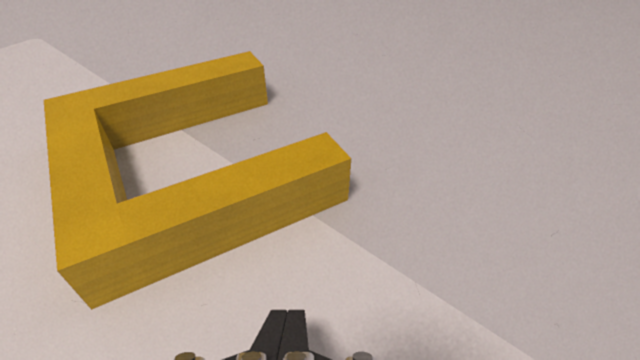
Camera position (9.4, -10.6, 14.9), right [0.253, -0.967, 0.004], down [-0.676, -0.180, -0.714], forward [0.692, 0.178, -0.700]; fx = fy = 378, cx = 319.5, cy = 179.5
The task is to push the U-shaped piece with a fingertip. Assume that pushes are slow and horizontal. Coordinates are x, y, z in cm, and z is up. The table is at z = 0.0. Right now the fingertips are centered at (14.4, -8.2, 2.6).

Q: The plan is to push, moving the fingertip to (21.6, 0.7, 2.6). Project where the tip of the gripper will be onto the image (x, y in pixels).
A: (163, 151)

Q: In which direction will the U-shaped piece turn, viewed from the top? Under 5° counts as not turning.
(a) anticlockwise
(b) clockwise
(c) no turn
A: c

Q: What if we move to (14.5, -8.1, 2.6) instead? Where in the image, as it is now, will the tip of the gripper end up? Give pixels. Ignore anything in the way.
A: (284, 329)
